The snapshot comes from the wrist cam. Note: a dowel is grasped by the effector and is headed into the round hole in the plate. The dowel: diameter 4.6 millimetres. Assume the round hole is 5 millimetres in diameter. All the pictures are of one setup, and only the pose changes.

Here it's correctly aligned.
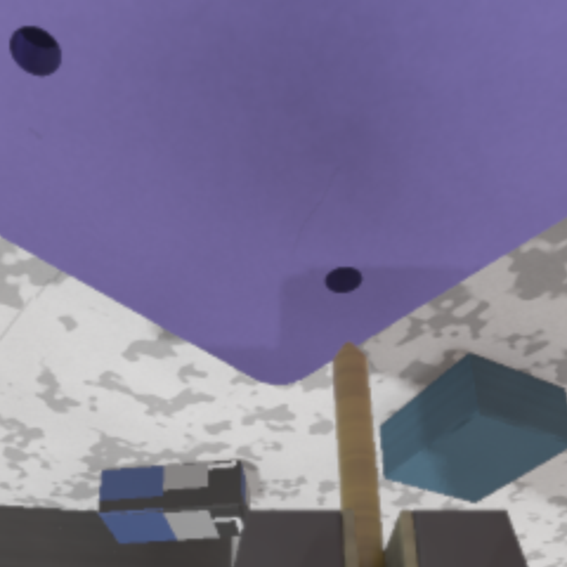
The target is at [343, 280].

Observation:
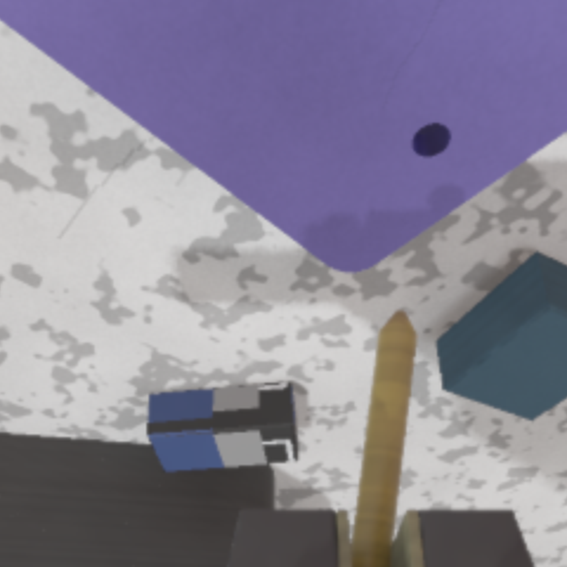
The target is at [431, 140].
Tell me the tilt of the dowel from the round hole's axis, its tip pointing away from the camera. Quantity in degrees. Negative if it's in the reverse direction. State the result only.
-13
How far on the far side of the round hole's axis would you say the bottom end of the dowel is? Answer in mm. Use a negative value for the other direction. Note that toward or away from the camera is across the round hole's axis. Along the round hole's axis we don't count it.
0.2

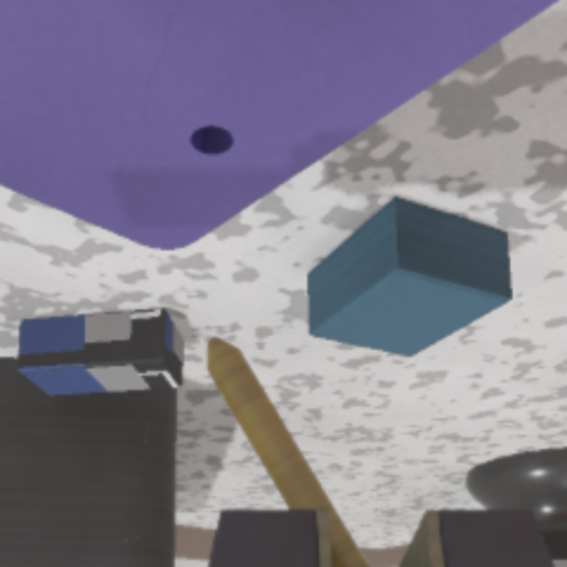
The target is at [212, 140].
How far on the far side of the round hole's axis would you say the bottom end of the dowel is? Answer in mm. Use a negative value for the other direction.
5.5

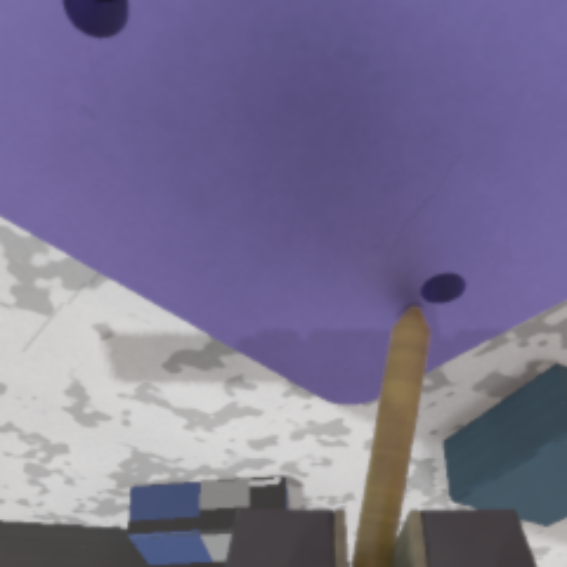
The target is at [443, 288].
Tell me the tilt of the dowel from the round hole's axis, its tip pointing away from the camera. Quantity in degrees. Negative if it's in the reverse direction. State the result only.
-14
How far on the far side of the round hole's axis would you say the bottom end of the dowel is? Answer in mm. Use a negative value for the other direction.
2.0

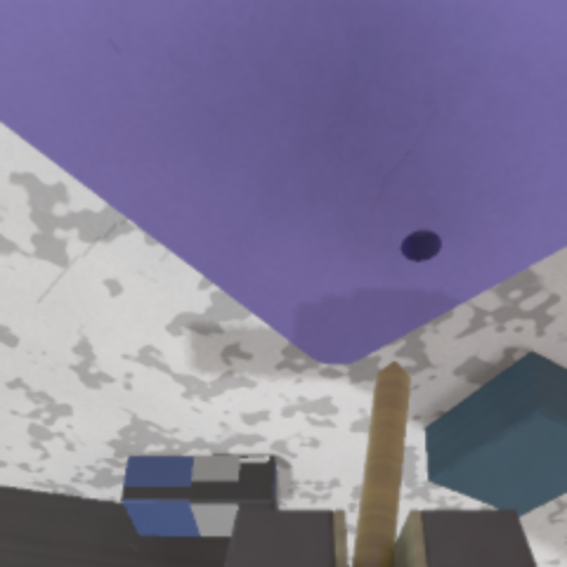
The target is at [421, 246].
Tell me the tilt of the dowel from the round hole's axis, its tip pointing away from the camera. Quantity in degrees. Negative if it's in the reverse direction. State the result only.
6
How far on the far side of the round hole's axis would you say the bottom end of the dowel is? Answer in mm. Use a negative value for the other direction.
10.3

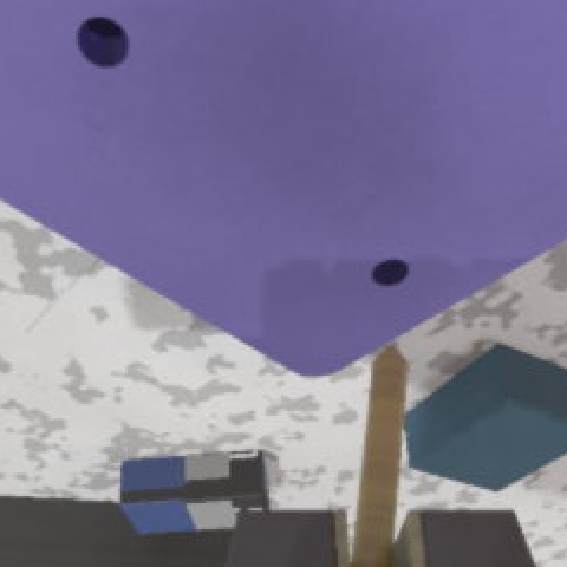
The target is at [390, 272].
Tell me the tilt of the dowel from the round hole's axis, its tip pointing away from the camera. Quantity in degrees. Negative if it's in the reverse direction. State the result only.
4
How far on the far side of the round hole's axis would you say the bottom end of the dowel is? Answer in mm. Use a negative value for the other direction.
0.3

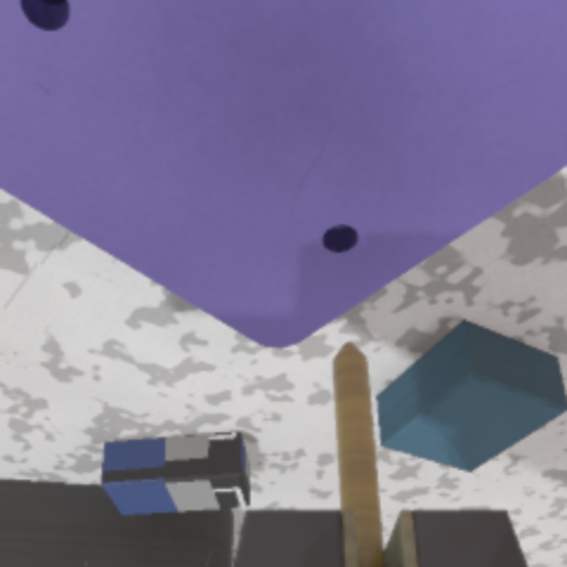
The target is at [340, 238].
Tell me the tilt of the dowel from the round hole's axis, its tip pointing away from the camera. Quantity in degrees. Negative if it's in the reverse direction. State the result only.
0
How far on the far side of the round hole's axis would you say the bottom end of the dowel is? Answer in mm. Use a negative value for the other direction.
-0.2

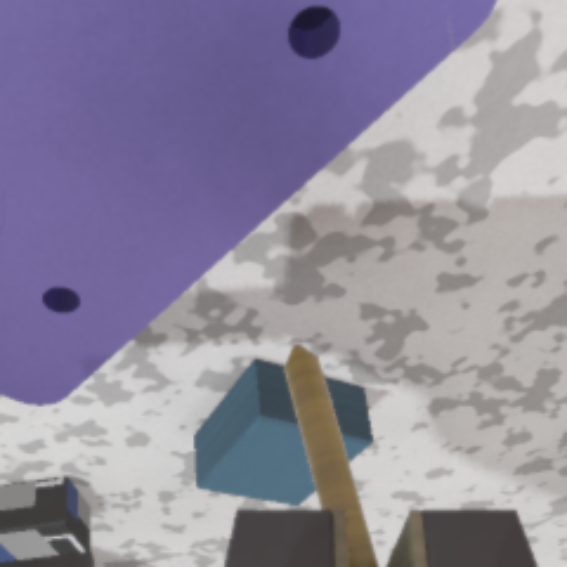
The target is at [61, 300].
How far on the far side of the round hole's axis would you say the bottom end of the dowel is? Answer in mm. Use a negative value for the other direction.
-2.0
